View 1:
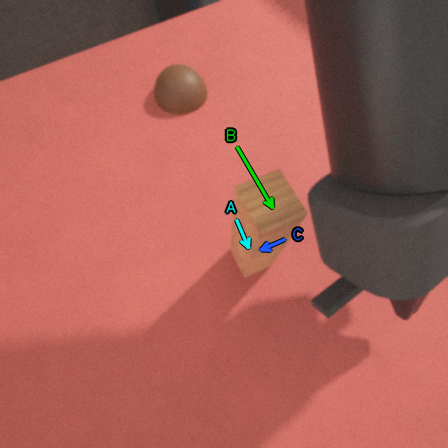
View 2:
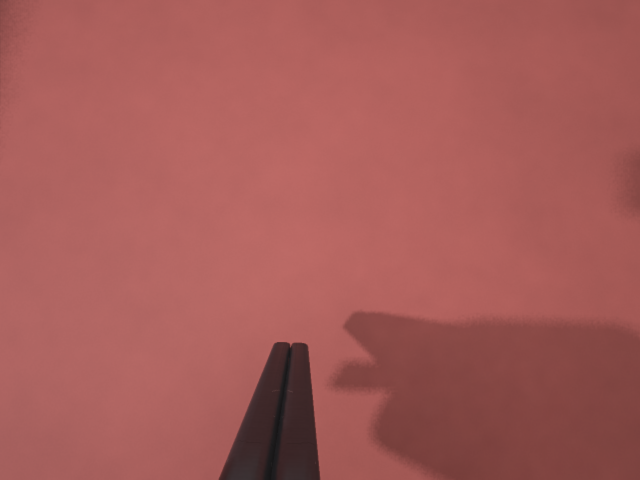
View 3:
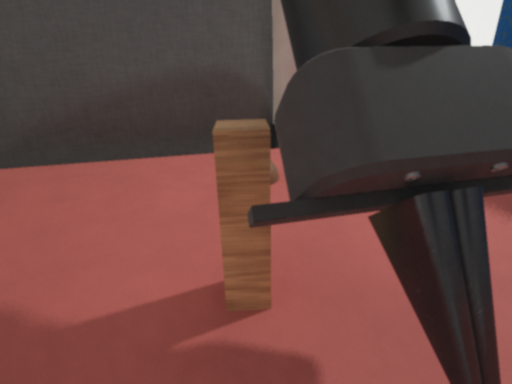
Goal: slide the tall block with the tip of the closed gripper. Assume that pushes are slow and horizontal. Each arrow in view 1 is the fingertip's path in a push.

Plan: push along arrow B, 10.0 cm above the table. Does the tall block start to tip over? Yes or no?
Yes
